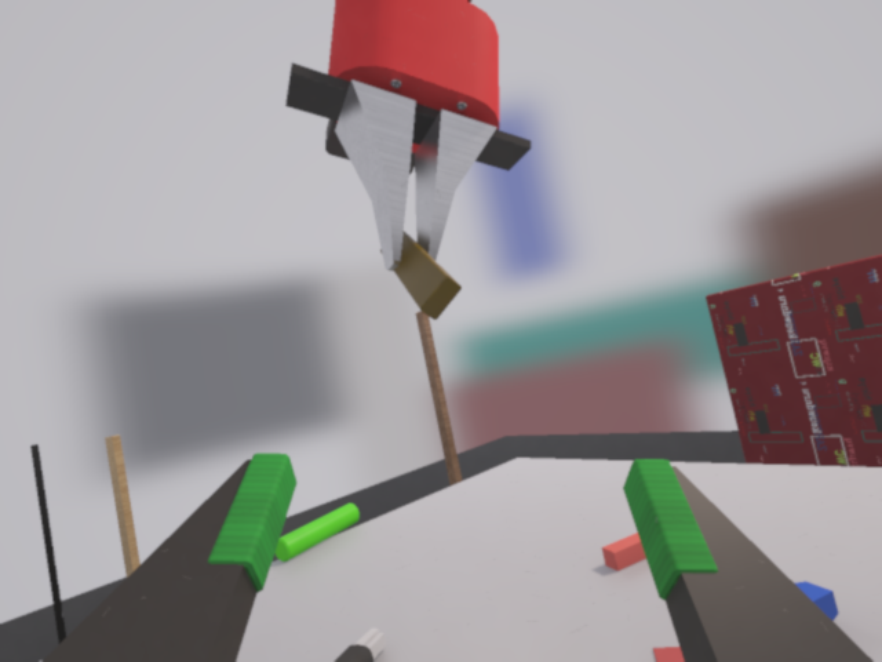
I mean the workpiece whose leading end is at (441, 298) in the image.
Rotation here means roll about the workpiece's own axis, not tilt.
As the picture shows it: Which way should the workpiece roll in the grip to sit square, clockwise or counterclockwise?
counterclockwise

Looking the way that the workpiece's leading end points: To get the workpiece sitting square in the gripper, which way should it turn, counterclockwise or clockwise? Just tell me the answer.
clockwise
